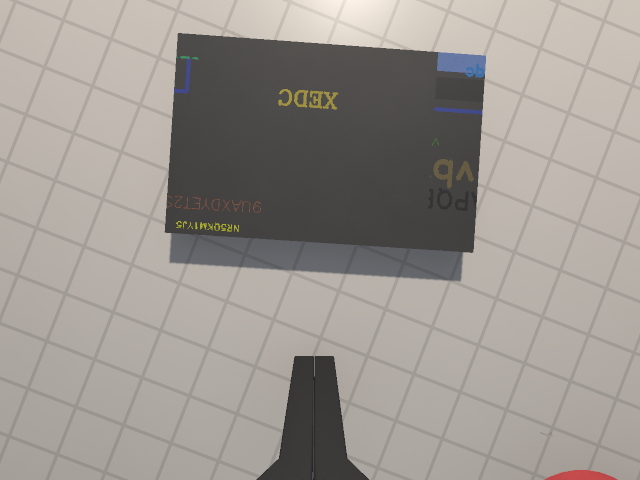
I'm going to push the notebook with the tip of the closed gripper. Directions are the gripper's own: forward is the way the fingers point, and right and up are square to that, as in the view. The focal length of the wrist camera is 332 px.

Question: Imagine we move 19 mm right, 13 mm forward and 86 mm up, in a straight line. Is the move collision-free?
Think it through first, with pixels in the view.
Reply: Path of the gripper's tip: (314, 377) to (365, 175)
Height above the table: 6 mm to 27 mm
Nothing is in the way.
Answer: Yes.
